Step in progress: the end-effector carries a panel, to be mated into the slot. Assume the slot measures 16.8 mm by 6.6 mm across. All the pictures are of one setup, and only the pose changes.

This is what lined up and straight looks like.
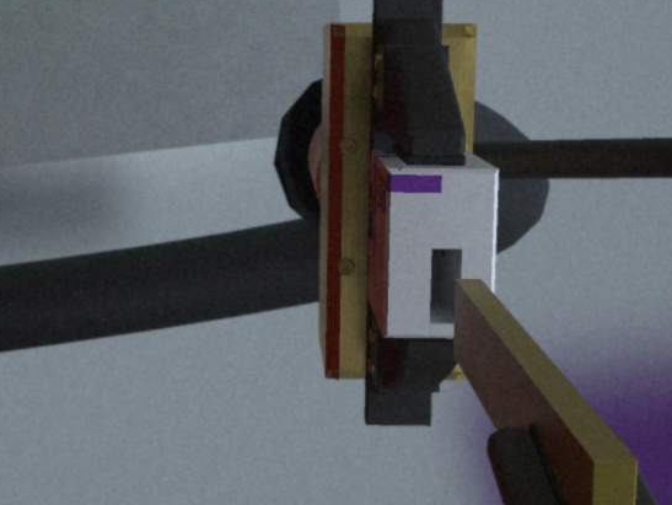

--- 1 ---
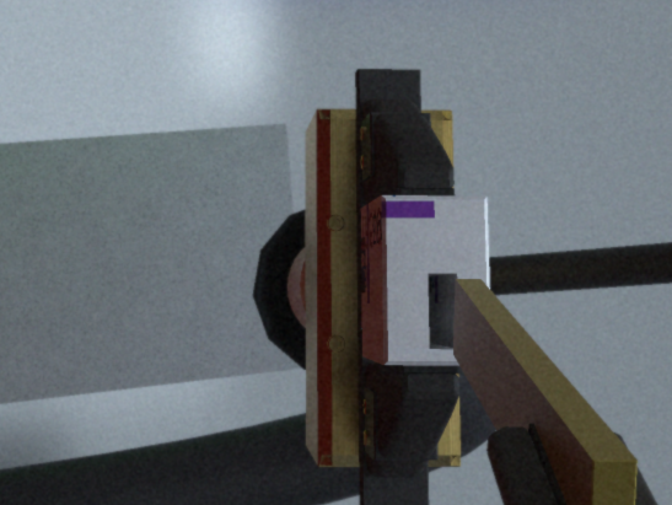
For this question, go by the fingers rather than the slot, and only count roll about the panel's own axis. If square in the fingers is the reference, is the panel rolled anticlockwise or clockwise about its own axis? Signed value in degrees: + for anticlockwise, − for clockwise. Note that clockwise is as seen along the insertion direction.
0.0

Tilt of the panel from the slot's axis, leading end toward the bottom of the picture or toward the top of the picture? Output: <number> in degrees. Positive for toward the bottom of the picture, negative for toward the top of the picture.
-14.9

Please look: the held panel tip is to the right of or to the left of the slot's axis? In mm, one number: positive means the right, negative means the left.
-2

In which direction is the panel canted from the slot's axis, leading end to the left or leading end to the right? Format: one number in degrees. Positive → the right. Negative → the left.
2.7
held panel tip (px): [466, 316]
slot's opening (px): [443, 311]
